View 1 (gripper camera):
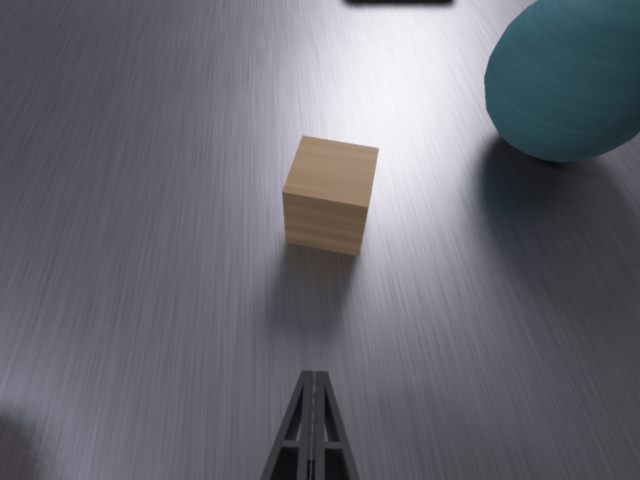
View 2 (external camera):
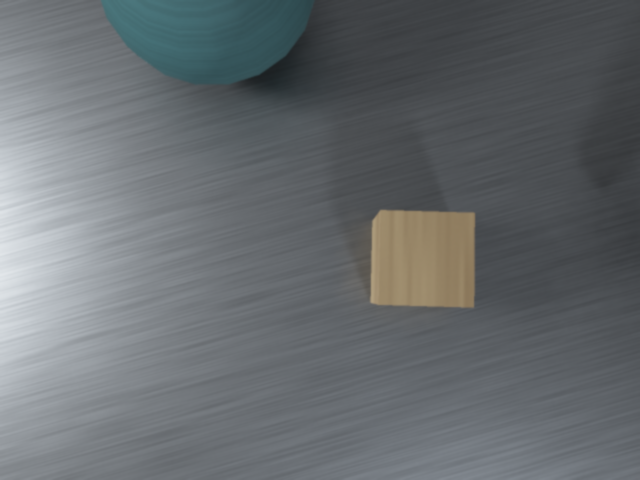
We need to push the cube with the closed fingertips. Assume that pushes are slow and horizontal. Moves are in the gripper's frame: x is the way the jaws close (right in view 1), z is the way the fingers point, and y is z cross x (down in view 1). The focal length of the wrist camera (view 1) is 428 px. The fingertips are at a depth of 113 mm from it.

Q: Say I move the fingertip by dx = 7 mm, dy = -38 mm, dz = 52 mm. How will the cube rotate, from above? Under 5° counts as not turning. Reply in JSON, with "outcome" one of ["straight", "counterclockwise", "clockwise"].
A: {"outcome": "counterclockwise"}

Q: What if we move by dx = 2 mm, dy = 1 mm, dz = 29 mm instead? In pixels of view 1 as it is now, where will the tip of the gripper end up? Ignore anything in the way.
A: (323, 332)

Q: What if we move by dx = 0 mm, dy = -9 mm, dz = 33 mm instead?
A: (317, 299)

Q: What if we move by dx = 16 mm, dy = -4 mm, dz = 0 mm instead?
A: (376, 373)

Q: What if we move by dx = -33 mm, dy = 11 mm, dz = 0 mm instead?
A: (192, 414)
